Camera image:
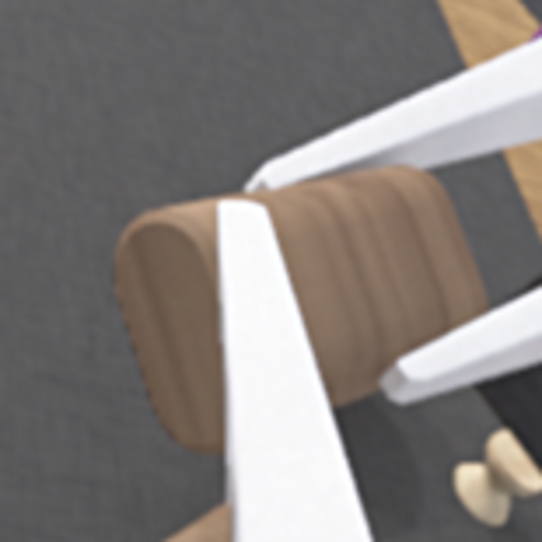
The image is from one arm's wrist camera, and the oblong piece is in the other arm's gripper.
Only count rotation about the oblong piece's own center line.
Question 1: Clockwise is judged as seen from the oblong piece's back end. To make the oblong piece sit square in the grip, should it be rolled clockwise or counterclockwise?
Clockwise
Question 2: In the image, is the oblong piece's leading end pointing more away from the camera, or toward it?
Toward
